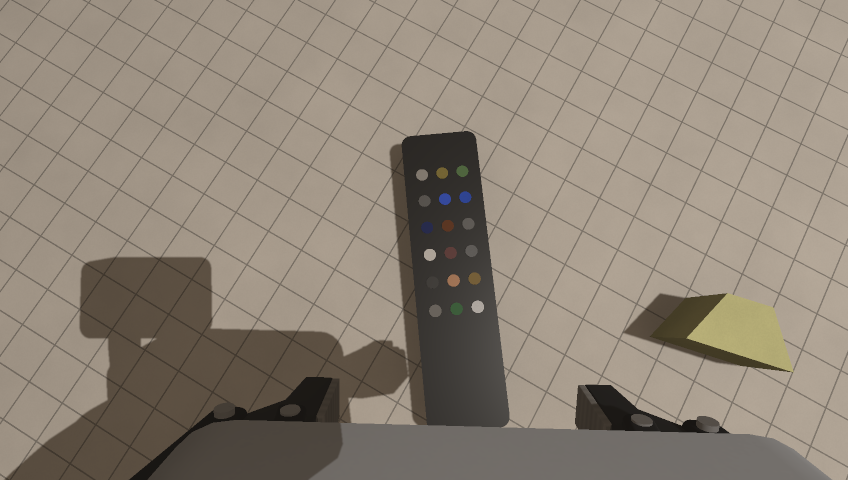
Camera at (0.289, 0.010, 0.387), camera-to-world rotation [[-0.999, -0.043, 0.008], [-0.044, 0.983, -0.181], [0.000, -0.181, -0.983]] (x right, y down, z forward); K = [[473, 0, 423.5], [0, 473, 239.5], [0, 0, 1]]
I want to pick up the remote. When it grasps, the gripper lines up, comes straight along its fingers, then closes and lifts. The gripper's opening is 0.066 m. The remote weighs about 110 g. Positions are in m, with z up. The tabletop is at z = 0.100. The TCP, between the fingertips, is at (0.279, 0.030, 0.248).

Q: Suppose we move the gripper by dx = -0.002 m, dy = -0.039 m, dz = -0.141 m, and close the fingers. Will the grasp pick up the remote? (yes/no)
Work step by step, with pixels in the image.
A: Open fingertips: (390, 293) and (502, 296)
Their height above the table: 0.007 m
Way in: clear.
The fingers overlap it by 0.014 m from their tips.
Width at the pads: 0.046 m
Once gripped, the pads press on it about 5° from head-on.
Weight: about 110 g
Center of mass: (451, 275)
The pads can hold that.
Answer: yes

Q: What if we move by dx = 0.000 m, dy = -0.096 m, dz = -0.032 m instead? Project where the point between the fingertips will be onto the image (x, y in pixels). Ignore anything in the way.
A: (459, 126)

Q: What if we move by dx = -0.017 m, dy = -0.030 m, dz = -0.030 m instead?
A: (501, 301)
